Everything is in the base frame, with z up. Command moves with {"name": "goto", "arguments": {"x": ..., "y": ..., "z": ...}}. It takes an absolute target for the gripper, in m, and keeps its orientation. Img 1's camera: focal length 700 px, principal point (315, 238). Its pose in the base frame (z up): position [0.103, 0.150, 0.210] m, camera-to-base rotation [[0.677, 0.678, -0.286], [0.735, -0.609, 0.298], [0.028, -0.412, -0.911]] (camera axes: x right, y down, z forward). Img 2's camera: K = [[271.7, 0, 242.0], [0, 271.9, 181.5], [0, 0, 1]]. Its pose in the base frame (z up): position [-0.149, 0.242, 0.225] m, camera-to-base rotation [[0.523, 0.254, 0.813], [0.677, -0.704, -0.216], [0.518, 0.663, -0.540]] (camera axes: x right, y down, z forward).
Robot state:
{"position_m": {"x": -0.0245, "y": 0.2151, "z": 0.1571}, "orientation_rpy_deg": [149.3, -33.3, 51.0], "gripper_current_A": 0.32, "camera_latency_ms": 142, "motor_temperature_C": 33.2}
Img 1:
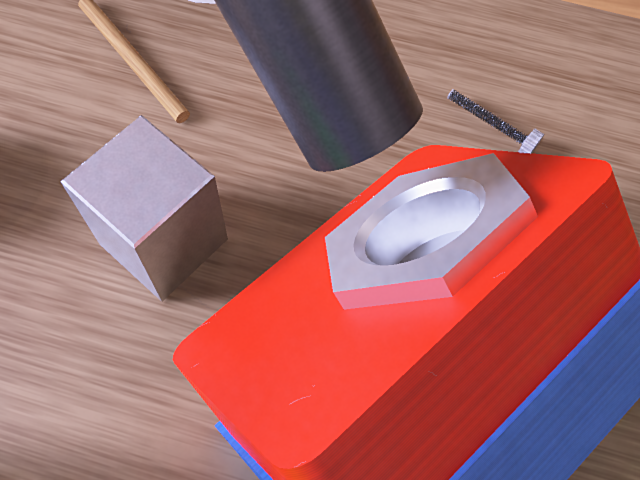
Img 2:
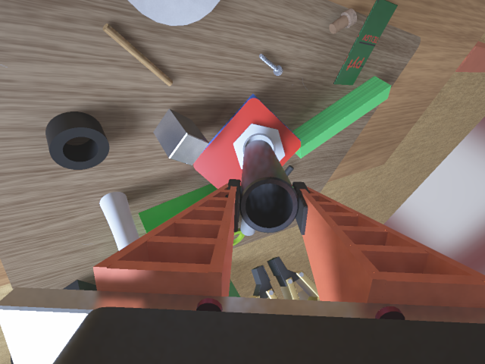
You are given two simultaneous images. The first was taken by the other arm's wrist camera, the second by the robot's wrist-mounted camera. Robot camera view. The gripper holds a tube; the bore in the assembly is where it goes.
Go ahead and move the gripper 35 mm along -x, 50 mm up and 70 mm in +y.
{"name": "goto", "arguments": {"x": -0.0595, "y": 0.2851, "z": 0.2071}}
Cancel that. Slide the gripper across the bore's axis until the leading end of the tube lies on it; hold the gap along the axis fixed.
{"name": "goto", "arguments": {"x": -0.0240, "y": 0.2166, "z": 0.1576}}
